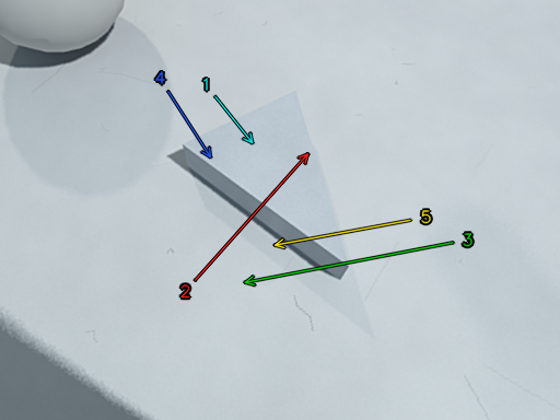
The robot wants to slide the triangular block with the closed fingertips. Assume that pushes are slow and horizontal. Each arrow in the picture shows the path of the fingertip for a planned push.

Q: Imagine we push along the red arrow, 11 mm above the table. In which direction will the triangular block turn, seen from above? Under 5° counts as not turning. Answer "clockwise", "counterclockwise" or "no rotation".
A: counterclockwise
